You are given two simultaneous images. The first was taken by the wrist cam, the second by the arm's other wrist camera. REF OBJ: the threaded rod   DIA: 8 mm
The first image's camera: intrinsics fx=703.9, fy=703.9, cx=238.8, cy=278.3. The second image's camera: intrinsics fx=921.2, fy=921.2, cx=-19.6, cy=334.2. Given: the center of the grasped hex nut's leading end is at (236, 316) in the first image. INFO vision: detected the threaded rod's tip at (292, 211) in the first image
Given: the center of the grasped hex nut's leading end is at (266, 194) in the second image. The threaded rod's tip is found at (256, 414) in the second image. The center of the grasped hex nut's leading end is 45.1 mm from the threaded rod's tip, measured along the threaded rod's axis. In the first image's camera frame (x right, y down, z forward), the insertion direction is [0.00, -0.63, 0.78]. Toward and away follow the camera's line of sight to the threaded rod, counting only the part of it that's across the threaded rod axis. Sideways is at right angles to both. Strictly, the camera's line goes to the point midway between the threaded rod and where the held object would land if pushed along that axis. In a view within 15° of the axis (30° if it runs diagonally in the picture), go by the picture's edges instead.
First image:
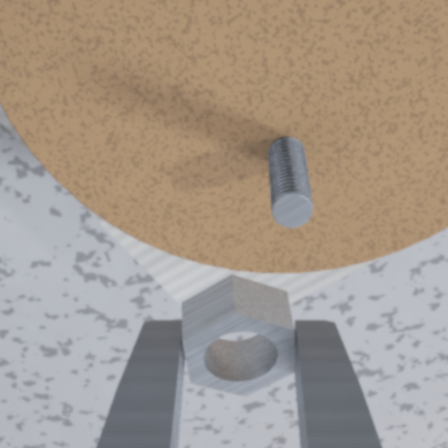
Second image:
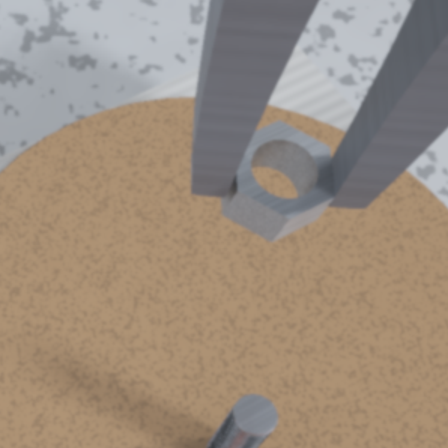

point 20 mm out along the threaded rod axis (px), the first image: (299, 278)
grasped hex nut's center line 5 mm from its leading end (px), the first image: (239, 346)
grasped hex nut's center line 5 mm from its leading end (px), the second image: (279, 175)
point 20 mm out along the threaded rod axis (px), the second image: (290, 369)
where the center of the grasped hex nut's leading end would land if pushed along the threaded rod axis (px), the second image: (197, 335)
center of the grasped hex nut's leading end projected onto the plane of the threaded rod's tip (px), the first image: (237, 143)
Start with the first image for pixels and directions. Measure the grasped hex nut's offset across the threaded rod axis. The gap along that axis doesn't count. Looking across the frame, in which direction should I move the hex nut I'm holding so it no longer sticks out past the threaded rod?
To the right.
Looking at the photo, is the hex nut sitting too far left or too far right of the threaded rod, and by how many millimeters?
Too far left, 9.2 mm
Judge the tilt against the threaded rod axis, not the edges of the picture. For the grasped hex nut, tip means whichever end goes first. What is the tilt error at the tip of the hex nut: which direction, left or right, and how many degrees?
Left, 4°
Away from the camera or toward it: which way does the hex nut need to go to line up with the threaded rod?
away
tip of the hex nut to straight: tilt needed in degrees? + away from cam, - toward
+4°
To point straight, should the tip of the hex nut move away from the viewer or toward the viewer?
away
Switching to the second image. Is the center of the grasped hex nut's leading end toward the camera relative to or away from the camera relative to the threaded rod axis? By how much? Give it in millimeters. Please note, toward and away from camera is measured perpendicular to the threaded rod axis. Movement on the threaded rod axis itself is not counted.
away, 7.7 mm
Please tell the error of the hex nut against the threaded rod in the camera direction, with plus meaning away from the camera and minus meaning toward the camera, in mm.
+7.7 mm
